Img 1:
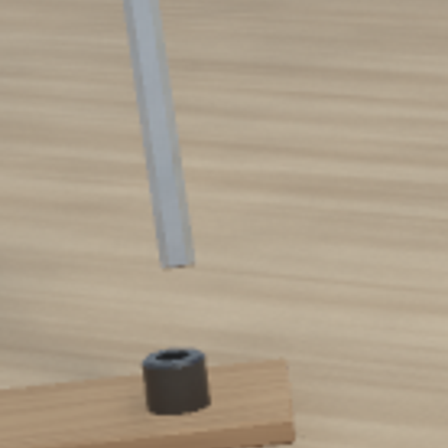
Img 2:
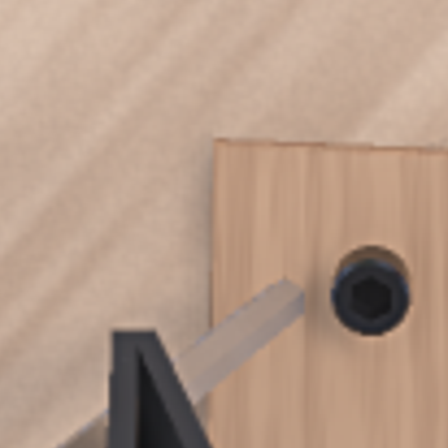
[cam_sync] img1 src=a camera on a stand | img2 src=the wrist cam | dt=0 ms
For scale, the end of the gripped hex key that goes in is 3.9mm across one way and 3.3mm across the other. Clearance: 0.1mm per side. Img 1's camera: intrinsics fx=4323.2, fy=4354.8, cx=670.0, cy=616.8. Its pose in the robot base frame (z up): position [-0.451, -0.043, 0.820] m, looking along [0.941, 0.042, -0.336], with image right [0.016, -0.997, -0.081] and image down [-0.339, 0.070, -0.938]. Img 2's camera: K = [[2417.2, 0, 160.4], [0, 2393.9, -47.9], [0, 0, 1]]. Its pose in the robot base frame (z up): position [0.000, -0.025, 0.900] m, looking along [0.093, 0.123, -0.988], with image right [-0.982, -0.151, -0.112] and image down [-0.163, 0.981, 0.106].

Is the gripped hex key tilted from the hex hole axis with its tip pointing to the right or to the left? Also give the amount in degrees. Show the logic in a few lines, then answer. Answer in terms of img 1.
Tip at (178, 267)
20 mm back along its center line: (152, 83)
If it were straight, that would be at (156, 86)
The difference has a component of 3.7 px to the left
At about 9.31 px/mm, that's 3.7 / 9.31 = 0.4 mm
Its back end leans asin(0.4 / 20) = 1° that way, so its tip points to the right
Final answer: Right, 1 deg

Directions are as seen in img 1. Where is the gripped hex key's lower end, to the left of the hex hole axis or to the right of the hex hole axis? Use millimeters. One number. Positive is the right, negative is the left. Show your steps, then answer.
Tip at (178, 267), hex hole at (172, 355)
Gap along the axis ≈ 7.8 mm
Pushed straight in, it lands at (187, 337)
Its miss has a component of 16.5 px to the right
Scale that way ≈ 9.24 px/mm
Offset = 16.5 / 9.24 = 1.8 mm
Final answer: 1.8

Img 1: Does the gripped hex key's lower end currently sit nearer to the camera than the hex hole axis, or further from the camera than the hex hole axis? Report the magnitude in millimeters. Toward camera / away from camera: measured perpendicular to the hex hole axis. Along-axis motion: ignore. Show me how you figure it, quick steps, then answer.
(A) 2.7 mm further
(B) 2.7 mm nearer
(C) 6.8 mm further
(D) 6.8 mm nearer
Img 1: tip at (178, 267), hex hole at (172, 355)
Img 2: tip at (286, 299), hex hole at (370, 298)
Let g be the gap along the axis, d the offset away from img 1's camera, and s the offset to the right in img 1
s ≈ 1.8 mm
In img 1 it looks 9.4 mm out along the axis: 0.96 g + 0.27 d = 9.4
In img 2 it looks -7.0 mm across the axis (right is positive): -1.0 d - 0.1 s = -7.0
Solving: g = 7.9 mm, d = 6.8 mm
Final answer: C

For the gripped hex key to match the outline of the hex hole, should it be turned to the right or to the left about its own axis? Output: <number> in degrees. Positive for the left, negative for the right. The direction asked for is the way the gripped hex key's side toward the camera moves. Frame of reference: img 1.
1

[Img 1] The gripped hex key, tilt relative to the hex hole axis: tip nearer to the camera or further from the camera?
Nearer
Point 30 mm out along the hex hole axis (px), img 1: (139, 81)
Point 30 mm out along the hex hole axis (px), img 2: (360, 397)
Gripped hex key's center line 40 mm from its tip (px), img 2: (101, 445)
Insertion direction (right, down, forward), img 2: [0.11, -0.11, 0.99]
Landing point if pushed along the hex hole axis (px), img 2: (291, 277)
